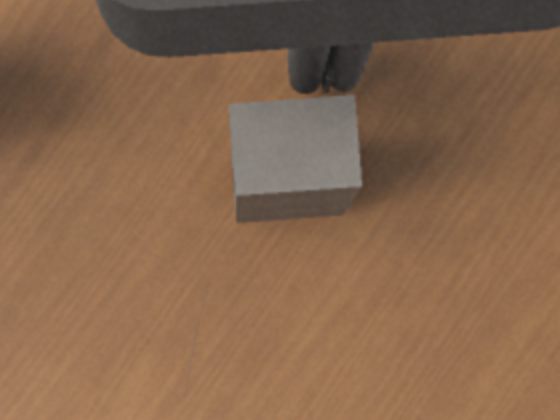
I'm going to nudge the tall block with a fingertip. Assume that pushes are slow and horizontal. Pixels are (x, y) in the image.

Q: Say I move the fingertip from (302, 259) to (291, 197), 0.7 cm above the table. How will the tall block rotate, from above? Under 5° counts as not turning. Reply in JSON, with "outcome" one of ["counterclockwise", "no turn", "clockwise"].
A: {"outcome": "no turn"}
